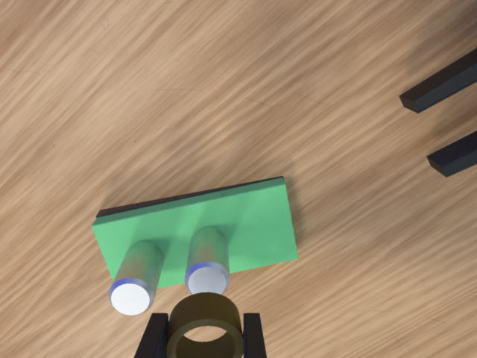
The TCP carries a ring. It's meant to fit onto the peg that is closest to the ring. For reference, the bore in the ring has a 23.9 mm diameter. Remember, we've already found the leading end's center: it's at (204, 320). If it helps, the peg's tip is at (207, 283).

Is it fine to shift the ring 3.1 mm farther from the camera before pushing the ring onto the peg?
No. That move goes the wrong way. Tilt the ring's tail end 3° left, pivoting on its leading end. Move the ring 3.1 mm closer to the camera. Then slide it straight on.
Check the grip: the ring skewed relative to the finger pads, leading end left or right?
Left
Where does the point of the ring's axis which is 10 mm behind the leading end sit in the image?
(205, 338)
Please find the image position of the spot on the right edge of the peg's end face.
(226, 283)
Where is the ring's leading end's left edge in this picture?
(169, 321)
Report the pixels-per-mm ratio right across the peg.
2.0
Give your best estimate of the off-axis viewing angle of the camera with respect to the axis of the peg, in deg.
36
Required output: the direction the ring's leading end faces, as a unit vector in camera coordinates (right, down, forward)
[-0.11, -0.36, 0.93]
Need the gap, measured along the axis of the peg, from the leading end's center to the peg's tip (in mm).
22.4
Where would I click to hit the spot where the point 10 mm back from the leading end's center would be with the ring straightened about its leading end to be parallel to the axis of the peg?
(204, 337)
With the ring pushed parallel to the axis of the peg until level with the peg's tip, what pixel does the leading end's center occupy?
(206, 288)
